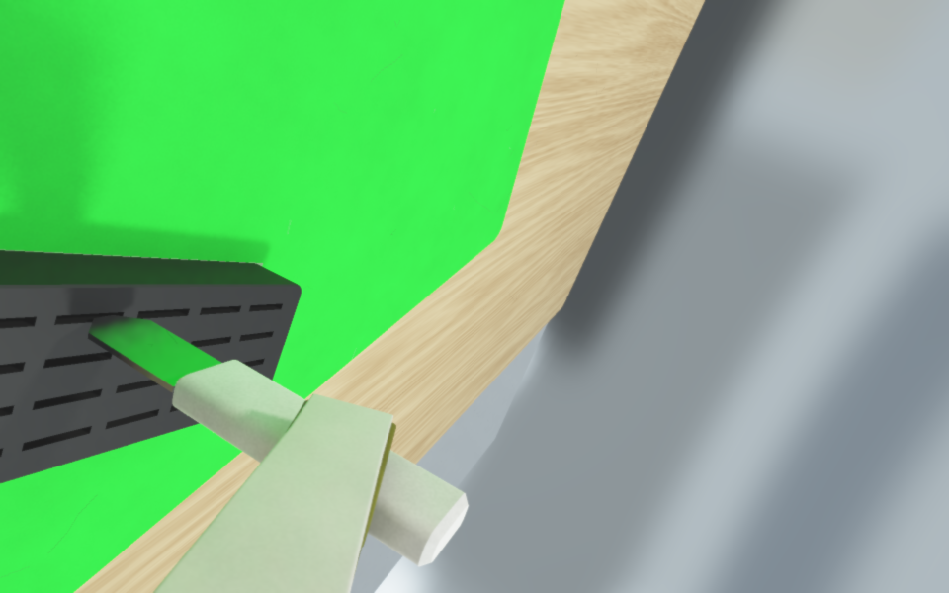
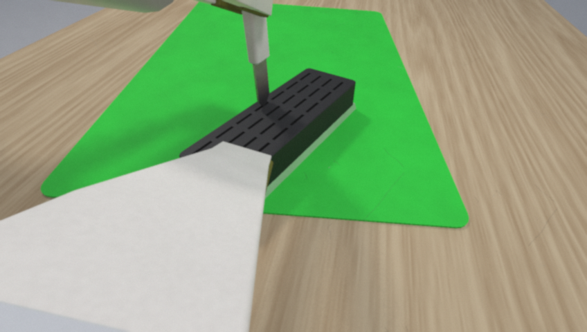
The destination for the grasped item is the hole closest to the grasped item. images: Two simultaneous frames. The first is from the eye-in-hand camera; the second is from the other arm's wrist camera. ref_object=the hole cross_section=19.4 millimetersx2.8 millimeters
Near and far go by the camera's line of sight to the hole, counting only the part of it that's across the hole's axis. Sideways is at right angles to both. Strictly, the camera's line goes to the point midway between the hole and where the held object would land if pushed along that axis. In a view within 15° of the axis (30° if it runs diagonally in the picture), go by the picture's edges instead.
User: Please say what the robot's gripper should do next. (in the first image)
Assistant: Roll the grasped item 8 degrees clockwise, as seen from its back end. Move the grasped item 2 mm down in the image and 3 mm toward the camera. Then slide it straight in.
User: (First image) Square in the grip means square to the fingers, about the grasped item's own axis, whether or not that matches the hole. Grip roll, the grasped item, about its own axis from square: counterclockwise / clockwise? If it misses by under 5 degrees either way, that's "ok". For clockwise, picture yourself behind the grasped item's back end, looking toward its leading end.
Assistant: ok
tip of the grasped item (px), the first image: [103, 318]
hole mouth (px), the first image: [91, 318]
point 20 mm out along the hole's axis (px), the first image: [136, 346]
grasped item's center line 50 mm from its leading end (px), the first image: [222, 391]
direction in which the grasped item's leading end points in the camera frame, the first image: [-0.87, -0.39, 0.30]
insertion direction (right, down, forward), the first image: [-0.87, -0.39, 0.30]
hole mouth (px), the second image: [261, 106]
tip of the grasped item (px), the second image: [264, 104]
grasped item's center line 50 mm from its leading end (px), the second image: [258, 51]
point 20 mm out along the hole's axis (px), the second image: [259, 86]
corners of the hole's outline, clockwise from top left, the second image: [253, 110], [267, 101], [269, 102], [256, 111]
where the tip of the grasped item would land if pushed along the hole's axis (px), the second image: [264, 104]
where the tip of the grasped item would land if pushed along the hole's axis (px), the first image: [102, 317]
